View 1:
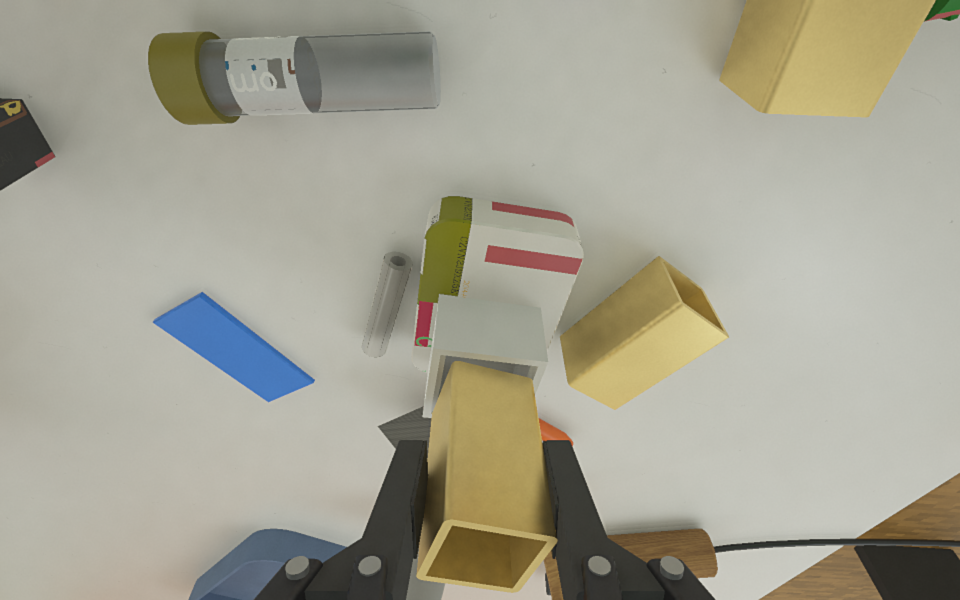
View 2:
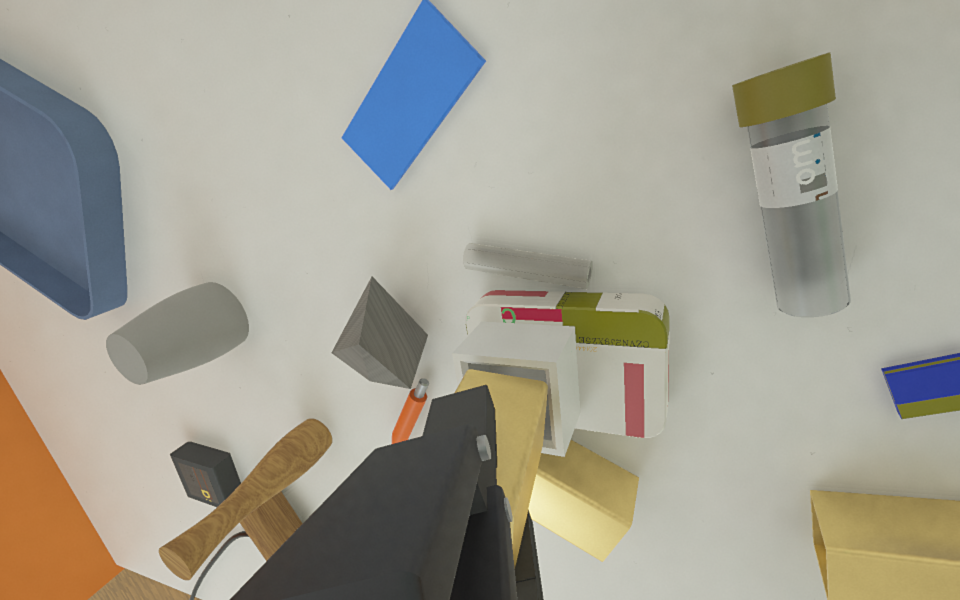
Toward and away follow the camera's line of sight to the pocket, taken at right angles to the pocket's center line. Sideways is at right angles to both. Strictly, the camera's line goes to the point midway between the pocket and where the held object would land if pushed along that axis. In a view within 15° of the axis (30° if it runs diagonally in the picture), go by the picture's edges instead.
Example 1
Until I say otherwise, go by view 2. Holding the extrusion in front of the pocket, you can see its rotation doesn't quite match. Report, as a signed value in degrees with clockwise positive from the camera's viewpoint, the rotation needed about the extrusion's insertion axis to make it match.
-9 degrees
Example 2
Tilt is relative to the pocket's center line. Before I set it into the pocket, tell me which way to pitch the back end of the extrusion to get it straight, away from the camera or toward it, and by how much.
Away from the camera by 4°
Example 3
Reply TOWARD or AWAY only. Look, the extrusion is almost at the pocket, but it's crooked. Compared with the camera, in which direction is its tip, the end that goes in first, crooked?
AWAY
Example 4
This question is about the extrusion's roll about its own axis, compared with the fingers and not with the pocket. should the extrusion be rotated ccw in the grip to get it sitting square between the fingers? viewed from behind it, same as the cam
yes
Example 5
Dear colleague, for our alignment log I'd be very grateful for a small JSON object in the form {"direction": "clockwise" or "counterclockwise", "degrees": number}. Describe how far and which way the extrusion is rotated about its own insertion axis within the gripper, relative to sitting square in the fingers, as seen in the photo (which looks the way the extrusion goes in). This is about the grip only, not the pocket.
{"direction": "clockwise", "degrees": 19}
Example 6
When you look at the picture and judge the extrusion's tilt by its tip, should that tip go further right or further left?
The tip should go further right.
